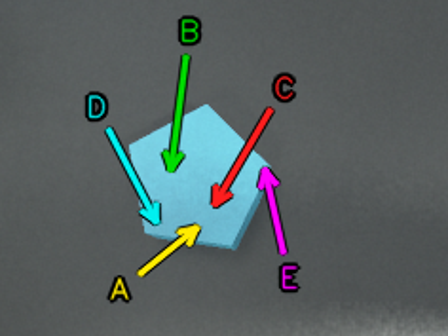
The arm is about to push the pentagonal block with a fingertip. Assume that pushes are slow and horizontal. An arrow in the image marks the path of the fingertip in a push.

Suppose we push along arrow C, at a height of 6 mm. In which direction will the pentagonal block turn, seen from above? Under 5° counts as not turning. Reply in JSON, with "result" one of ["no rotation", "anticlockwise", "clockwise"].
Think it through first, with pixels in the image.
The push goes from (269, 110) to (215, 203).
In the image, it goes mostly down.
The center of mass is at (200, 184). Projected to the push's height, it's at (203, 188).
The push's line passes right of the center of mass.
Pushing down, right of the center of mass, turns it clockwise.
Answer: {"result": "clockwise"}
